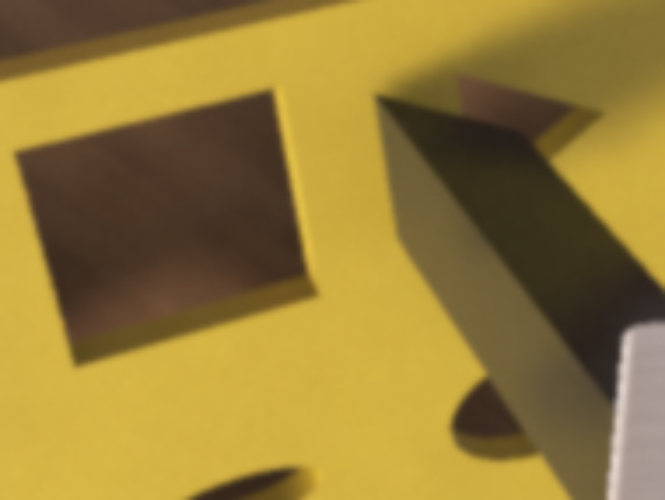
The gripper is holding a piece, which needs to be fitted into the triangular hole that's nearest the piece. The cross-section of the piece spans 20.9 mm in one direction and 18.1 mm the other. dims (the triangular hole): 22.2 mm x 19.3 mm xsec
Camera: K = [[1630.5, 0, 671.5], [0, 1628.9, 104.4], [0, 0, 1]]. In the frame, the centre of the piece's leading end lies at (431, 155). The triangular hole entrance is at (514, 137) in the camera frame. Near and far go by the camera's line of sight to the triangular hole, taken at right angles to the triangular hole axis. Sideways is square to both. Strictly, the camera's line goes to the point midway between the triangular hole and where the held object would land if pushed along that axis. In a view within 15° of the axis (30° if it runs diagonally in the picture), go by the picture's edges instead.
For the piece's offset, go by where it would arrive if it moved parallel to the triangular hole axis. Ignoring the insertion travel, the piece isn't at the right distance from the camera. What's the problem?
It's too close to the camera.
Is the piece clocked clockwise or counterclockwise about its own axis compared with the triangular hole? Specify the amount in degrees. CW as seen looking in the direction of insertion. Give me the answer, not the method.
0°
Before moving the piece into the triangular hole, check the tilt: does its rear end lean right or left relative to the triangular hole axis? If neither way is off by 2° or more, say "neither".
neither
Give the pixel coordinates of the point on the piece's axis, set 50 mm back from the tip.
(590, 359)
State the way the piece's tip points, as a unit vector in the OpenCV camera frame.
[-0.44, -0.39, 0.81]
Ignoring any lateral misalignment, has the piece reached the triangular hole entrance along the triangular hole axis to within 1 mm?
yes
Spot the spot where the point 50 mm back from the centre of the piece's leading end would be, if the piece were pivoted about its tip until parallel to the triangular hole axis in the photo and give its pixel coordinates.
(585, 372)
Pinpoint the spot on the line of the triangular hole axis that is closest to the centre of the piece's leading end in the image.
(515, 139)
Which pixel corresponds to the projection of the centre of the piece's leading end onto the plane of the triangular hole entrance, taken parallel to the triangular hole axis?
(430, 154)
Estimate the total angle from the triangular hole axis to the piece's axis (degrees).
2°
